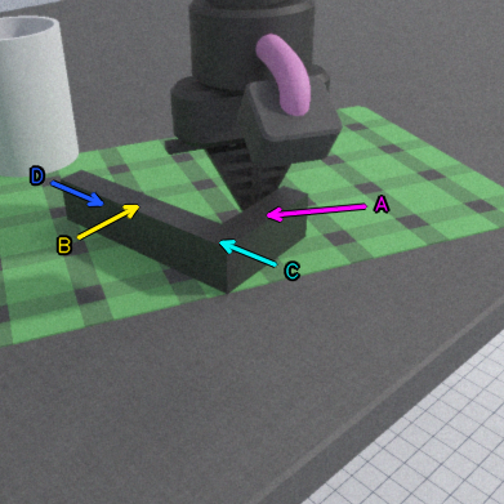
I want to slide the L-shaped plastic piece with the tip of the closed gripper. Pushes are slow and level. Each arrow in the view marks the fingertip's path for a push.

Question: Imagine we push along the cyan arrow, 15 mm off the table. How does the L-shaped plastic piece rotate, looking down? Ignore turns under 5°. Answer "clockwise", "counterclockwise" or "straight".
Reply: straight
